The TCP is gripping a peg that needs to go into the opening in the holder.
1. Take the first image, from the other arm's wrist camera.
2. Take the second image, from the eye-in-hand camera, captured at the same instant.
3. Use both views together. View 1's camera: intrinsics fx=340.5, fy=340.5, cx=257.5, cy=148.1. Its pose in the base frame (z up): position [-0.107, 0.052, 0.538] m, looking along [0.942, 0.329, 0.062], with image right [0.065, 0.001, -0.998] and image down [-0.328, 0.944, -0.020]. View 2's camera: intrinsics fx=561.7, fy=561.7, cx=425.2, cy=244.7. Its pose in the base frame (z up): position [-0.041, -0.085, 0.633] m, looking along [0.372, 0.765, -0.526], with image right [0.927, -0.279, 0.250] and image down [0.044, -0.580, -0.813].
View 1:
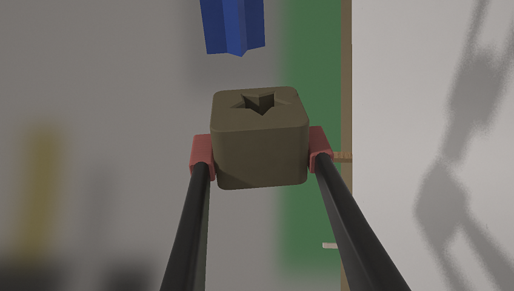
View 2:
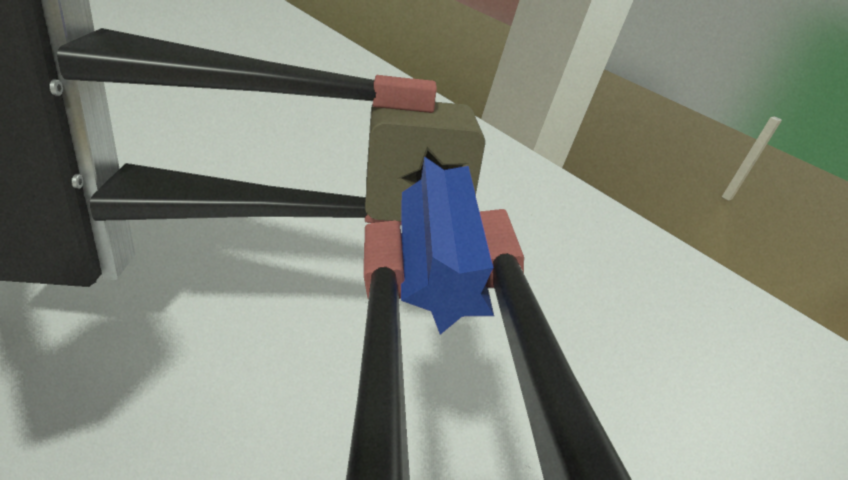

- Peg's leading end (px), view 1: (234, 47)
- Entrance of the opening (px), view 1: (259, 101)
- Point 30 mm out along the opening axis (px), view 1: (256, 28)
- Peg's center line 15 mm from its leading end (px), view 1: (230, 5)
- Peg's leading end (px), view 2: (439, 189)
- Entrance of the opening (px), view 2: (434, 181)
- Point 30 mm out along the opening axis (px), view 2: (443, 223)
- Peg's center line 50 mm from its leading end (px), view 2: (450, 281)
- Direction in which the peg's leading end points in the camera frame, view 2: [-0.03, -0.52, 0.85]
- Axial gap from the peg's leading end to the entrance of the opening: 23.9 mm
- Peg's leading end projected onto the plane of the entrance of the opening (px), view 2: (432, 158)
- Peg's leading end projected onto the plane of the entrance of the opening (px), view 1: (239, 104)
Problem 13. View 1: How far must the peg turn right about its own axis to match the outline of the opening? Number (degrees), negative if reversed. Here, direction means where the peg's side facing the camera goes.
-12
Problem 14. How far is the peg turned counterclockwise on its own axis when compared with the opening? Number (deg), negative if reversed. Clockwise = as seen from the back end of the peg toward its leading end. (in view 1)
12
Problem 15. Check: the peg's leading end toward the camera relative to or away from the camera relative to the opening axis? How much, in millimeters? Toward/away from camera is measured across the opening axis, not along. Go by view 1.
Toward, 2.0 mm
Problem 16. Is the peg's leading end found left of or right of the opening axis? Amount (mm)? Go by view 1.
Left, 8.8 mm
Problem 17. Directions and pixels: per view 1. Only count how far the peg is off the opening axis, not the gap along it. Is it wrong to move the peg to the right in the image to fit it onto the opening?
No
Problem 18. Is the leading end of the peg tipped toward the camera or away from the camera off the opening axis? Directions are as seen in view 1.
Away
